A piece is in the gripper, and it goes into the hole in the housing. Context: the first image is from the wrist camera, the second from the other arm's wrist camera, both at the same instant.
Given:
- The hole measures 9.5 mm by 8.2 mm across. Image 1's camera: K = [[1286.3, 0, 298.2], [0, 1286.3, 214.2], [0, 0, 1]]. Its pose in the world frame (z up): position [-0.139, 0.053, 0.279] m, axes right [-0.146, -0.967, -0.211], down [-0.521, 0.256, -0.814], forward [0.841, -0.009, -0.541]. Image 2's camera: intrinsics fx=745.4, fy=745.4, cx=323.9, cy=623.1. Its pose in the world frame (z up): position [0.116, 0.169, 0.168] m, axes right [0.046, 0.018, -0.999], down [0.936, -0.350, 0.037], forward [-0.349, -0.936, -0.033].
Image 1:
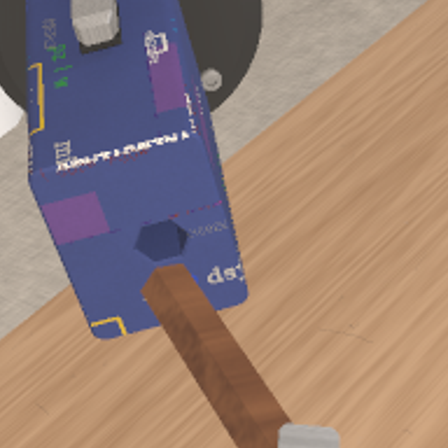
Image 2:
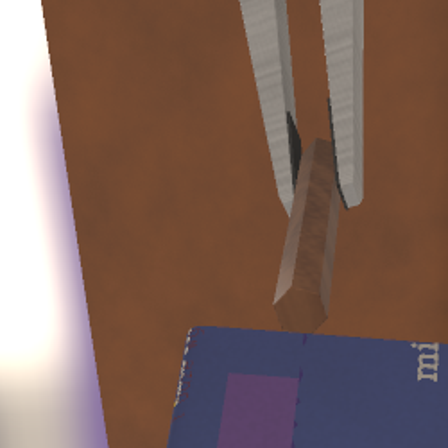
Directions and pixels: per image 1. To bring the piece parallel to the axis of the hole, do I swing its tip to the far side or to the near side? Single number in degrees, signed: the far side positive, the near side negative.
-3

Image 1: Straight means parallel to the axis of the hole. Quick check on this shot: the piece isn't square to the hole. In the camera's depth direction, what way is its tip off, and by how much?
Away from the camera, 3°

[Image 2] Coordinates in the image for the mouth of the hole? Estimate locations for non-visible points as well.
(340, 415)

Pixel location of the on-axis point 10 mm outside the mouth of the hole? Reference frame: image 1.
(167, 281)

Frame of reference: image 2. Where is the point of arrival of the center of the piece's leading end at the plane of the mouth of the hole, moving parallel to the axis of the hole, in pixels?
(288, 415)

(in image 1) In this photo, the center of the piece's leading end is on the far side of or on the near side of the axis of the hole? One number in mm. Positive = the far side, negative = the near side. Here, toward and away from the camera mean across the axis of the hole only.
-8

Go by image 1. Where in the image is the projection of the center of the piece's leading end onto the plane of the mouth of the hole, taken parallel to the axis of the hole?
(156, 206)

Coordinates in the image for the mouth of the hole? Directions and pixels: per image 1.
(162, 242)

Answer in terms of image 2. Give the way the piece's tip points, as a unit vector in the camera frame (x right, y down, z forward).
[-0.06, 0.80, -0.60]

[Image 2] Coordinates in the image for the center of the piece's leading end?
(300, 312)

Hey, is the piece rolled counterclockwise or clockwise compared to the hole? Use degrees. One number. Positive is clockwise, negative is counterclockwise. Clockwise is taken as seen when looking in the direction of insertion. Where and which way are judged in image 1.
19

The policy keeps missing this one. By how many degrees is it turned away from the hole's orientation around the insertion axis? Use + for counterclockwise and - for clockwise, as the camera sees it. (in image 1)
-19°

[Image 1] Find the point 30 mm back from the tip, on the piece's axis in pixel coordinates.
(245, 405)

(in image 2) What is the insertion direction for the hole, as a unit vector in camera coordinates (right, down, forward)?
[-0.08, 0.93, -0.35]

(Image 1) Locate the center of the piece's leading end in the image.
(167, 285)

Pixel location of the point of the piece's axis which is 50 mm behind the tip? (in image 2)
(320, 178)

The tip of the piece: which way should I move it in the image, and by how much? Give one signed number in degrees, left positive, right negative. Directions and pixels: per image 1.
-16°

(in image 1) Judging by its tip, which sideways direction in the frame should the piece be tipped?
Right

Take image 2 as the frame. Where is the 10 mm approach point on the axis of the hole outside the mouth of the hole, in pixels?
(345, 362)

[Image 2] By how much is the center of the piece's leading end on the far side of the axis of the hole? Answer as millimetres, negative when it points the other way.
2

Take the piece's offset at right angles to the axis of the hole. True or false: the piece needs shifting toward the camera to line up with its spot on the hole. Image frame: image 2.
True
